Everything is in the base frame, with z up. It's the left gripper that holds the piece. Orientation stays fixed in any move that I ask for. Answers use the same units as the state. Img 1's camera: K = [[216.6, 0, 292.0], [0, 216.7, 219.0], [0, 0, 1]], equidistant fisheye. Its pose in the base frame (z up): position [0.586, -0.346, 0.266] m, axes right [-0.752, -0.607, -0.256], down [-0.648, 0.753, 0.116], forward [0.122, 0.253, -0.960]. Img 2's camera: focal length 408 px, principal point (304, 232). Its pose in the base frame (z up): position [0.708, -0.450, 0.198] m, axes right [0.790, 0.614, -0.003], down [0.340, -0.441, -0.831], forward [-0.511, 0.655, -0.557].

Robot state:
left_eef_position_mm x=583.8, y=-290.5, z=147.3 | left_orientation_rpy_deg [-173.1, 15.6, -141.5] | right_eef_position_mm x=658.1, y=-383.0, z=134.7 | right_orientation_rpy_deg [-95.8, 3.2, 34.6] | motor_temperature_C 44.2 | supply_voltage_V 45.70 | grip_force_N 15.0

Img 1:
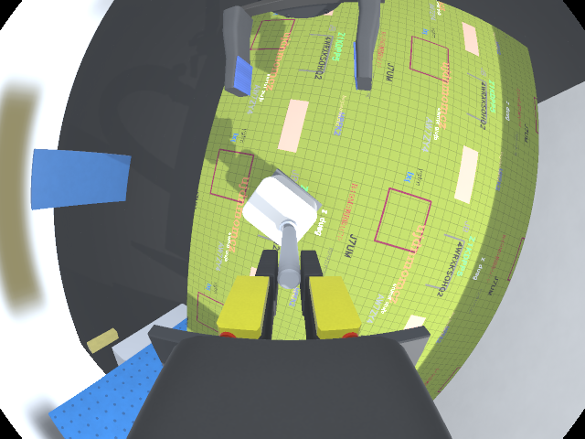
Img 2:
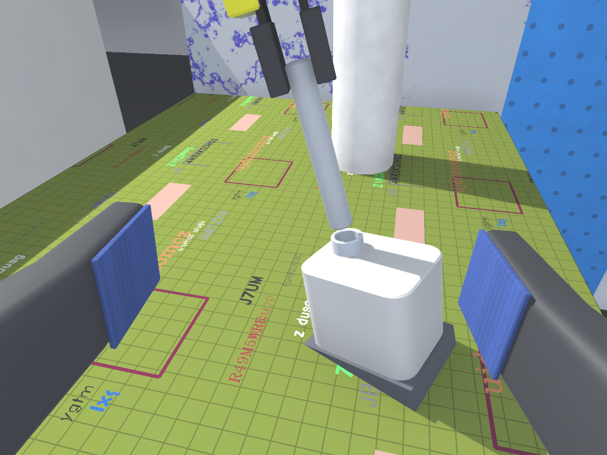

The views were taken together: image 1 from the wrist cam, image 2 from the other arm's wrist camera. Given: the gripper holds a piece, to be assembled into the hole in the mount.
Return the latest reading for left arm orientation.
[-173.1, 15.6, -141.5]

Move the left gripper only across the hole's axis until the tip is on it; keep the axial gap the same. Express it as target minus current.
x=1.6, y=1.5, z=0.3
